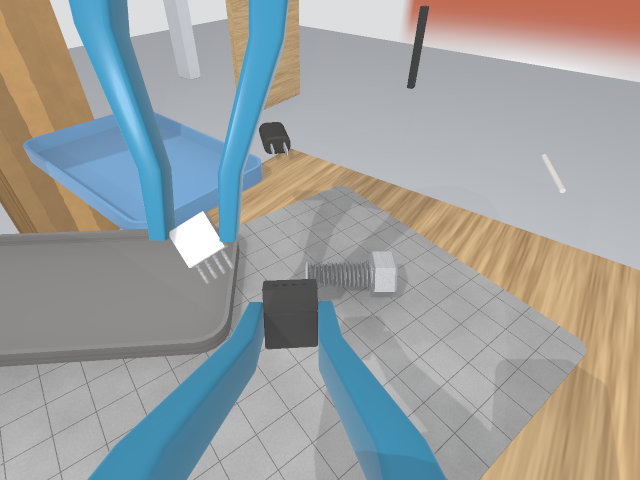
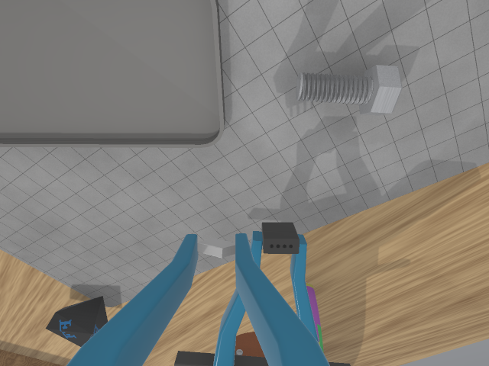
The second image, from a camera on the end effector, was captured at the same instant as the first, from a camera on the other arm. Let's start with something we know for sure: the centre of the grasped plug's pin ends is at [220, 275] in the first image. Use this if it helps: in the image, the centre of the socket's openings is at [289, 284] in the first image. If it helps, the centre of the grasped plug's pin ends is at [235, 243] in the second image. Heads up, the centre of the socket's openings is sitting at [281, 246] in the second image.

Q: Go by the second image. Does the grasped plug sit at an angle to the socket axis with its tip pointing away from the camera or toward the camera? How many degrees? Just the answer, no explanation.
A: away, 19.8°
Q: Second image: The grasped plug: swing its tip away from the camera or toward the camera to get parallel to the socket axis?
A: toward
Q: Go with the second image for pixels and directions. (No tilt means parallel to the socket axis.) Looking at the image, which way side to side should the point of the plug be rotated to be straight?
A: Left
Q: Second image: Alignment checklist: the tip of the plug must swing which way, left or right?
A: left
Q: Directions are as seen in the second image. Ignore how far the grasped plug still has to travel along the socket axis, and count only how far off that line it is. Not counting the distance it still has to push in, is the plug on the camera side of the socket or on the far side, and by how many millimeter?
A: On the camera side, 5.0 mm.
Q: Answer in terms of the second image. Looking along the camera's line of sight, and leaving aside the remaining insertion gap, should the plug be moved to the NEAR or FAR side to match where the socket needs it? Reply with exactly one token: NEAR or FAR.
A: FAR
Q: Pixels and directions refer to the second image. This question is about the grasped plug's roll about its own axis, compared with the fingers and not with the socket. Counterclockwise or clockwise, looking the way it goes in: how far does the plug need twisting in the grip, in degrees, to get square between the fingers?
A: counterclockwise, 6.9 degrees
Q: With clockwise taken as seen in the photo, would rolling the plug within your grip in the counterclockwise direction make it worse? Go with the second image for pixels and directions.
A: No
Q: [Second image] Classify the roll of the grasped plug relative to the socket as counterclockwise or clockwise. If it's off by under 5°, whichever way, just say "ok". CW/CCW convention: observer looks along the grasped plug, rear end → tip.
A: ok
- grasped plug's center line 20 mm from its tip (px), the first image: [191, 228]
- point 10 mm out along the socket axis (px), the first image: [289, 258]
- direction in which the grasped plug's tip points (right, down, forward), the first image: [0.52, 0.85, 0.01]
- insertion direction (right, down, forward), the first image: [0.01, 0.96, 0.27]
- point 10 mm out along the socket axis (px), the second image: [283, 255]
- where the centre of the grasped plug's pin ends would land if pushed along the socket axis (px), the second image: [235, 240]
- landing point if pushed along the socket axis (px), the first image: [221, 283]
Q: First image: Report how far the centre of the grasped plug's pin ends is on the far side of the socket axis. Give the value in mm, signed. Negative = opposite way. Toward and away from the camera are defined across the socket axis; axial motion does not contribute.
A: 5.6
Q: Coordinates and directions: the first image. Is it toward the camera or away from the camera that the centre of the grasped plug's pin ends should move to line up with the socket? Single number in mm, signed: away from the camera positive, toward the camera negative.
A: -5.6
